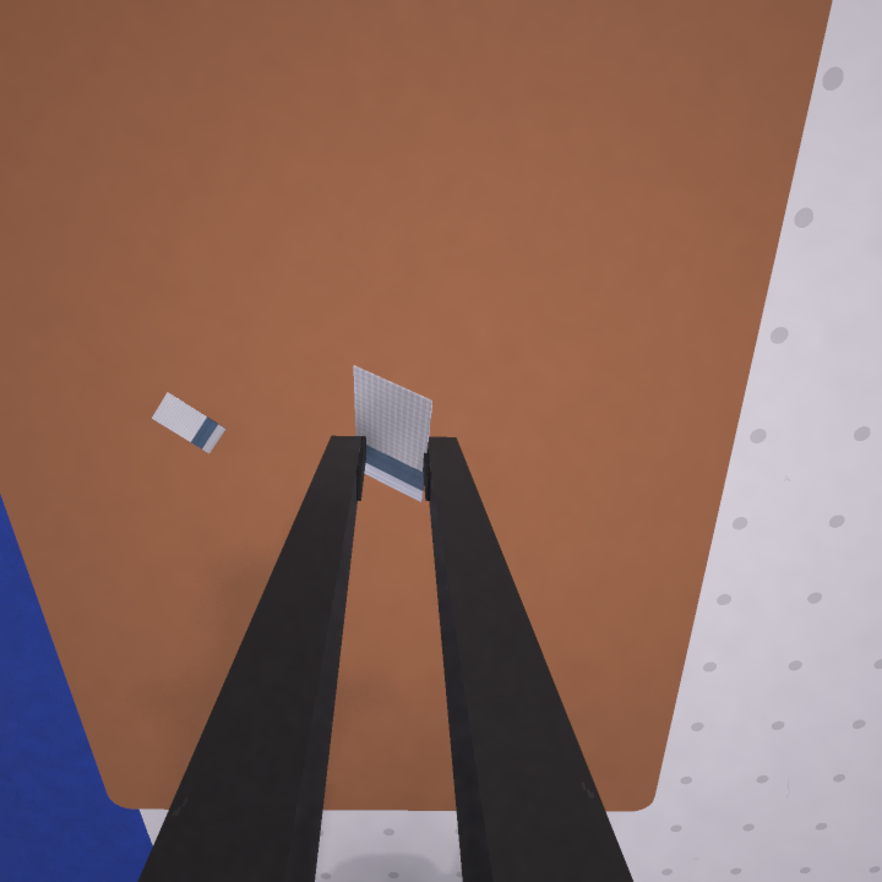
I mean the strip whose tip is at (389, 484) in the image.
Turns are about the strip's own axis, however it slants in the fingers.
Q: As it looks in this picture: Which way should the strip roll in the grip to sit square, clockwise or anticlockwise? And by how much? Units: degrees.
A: 31° anticlockwise

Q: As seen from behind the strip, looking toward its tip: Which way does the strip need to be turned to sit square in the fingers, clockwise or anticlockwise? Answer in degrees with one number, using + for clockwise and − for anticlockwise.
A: -31

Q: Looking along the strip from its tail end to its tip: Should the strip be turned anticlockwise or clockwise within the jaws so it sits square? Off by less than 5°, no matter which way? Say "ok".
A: anticlockwise

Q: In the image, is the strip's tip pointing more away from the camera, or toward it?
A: away

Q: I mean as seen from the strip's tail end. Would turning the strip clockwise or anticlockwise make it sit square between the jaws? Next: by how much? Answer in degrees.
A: 31° anticlockwise
